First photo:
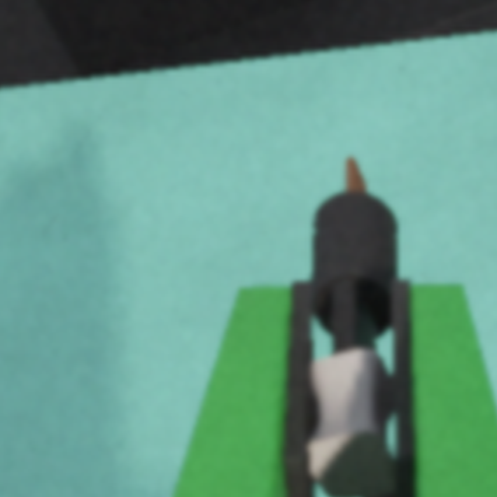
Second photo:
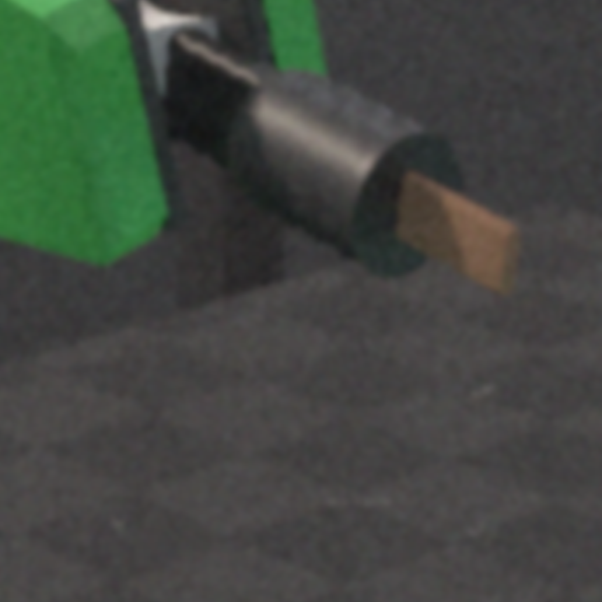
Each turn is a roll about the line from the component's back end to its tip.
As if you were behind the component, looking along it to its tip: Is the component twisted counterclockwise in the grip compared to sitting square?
yes

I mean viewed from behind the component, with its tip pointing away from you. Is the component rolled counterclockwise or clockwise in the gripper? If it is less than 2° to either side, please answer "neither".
counterclockwise

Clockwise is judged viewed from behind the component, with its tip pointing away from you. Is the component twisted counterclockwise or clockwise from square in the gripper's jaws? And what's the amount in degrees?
18° counterclockwise

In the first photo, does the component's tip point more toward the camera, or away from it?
away
